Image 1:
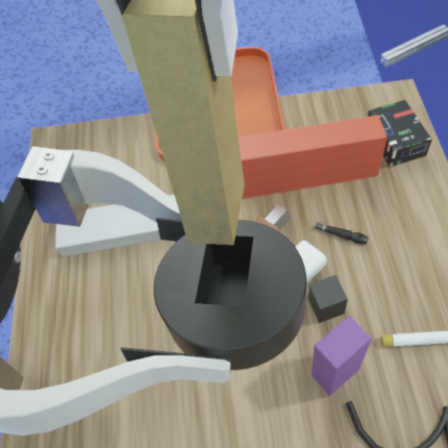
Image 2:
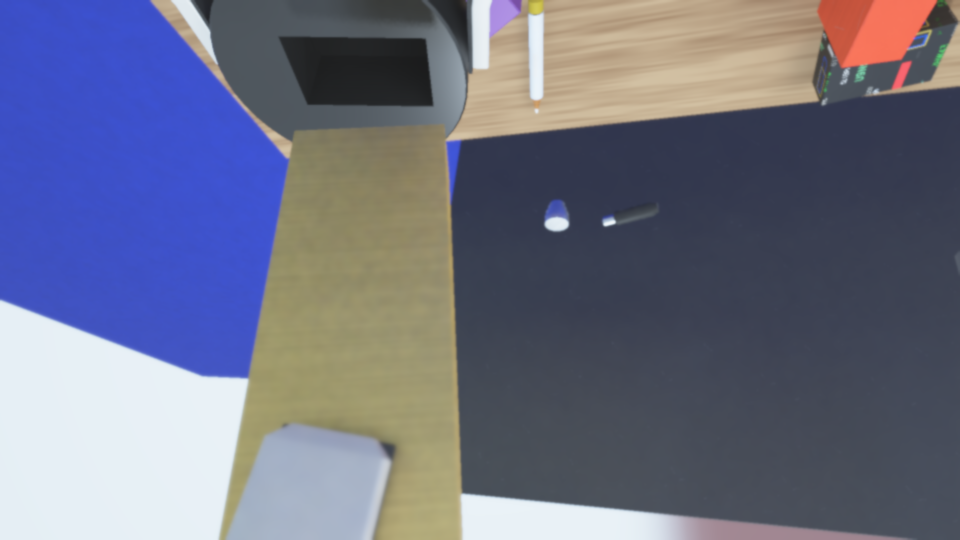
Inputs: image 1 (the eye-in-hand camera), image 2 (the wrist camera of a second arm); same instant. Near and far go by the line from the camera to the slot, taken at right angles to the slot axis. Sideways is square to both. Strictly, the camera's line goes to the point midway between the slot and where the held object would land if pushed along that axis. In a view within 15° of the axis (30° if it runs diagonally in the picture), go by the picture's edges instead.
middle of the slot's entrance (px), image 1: [225, 268]
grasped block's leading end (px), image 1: [217, 213]
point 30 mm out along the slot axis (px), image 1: [213, 218]
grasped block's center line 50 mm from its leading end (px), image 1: [190, 75]
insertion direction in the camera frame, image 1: [-0.02, 0.52, 0.86]
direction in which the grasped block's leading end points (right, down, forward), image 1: [-0.01, 0.59, 0.81]
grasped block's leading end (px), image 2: [377, 154]
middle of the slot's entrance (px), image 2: [361, 74]
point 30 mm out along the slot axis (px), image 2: [340, 176]
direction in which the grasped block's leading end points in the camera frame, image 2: [-0.06, -0.88, 0.48]
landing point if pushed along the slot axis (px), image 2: [391, 72]
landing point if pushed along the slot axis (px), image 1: [226, 253]

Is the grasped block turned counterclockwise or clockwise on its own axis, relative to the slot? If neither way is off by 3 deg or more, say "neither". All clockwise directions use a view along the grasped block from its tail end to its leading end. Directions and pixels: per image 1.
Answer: neither

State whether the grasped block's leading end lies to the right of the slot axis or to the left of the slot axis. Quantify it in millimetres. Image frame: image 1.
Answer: right, 1.7 mm

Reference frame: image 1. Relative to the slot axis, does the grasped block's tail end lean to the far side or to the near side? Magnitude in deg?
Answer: far side, 4.7 deg

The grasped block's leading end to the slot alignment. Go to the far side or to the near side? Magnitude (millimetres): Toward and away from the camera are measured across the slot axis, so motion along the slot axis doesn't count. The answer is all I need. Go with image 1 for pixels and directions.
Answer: near side, 6.7 mm

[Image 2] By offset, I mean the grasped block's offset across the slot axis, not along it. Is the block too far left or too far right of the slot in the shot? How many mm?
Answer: Right, 6.3 mm
